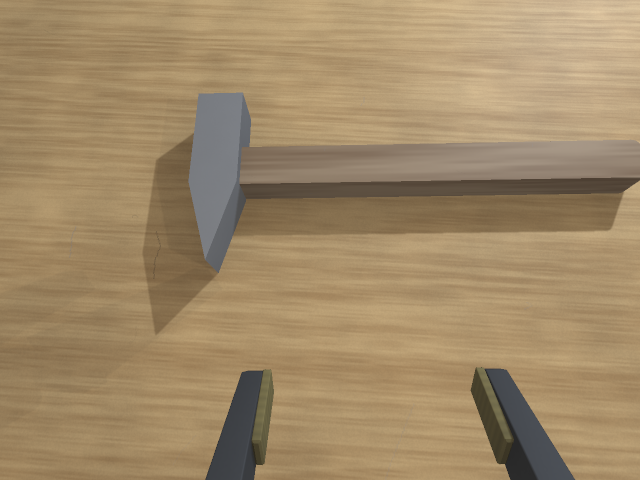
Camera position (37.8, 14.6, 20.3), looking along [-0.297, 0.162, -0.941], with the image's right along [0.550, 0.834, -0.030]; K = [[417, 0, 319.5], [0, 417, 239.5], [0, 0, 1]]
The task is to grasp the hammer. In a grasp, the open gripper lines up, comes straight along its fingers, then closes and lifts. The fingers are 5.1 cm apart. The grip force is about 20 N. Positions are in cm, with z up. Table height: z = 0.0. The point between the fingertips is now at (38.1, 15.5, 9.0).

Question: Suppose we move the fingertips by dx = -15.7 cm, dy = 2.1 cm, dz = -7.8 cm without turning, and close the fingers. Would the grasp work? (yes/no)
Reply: yes
